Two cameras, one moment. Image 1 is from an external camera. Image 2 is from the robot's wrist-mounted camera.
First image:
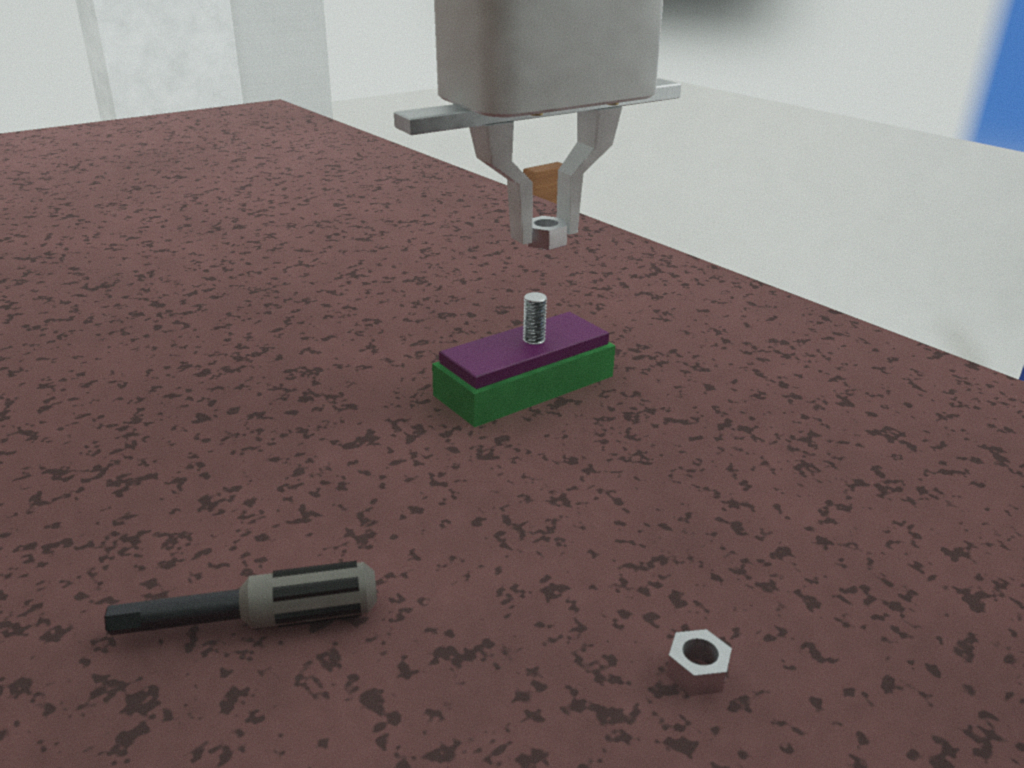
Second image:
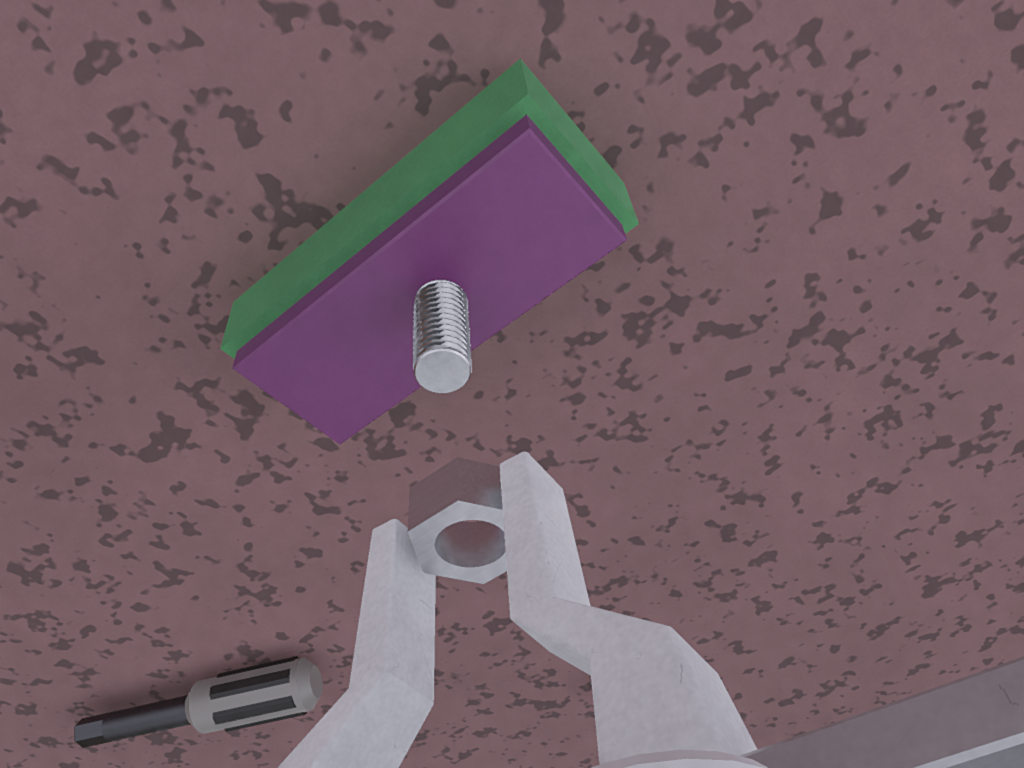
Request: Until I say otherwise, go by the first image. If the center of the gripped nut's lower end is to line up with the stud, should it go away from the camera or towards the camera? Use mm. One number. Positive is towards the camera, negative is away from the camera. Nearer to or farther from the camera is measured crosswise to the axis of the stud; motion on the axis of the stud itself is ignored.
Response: -3.1
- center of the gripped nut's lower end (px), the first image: (545, 242)
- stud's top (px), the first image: (535, 296)
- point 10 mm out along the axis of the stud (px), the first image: (536, 275)
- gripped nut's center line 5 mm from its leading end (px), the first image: (545, 231)
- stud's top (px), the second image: (442, 372)
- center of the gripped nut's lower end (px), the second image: (470, 499)
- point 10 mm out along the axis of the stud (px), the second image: (443, 412)
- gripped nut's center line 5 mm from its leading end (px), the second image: (470, 525)
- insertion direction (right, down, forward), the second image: [-0.08, -0.64, 0.76]
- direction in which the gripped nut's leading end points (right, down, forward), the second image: [-0.06, -0.65, 0.76]
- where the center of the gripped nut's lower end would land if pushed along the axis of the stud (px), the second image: (464, 385)
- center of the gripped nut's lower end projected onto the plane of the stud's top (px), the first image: (543, 299)
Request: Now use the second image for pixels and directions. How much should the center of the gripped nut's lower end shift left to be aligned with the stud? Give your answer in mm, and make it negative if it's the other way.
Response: 3.5
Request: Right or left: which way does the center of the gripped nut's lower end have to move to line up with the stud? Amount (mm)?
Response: left, 3.5 mm
